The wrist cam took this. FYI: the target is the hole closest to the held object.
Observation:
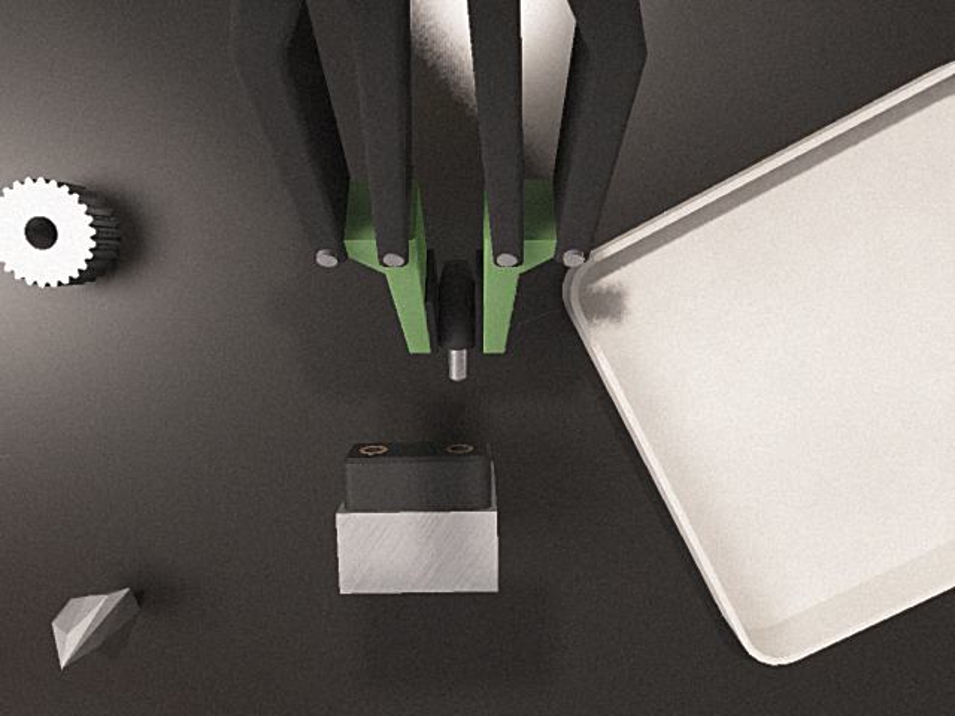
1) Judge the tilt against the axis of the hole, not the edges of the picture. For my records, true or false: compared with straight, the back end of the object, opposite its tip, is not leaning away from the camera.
True
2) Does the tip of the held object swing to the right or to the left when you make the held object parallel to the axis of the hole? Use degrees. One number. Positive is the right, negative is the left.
0.6
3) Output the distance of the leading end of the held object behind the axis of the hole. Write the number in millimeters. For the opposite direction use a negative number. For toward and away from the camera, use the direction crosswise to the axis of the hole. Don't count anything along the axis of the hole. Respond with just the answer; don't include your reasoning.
1.0
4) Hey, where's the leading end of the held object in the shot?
(457, 378)
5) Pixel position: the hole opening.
(459, 448)
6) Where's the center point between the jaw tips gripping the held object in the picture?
(457, 327)
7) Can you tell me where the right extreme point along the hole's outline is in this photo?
(468, 448)
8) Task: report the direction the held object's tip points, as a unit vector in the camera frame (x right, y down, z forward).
[0.00, 0.95, 0.31]
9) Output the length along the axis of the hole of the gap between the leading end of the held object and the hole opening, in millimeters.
22.0 mm
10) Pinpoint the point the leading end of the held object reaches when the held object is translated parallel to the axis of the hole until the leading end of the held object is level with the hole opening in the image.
(459, 447)
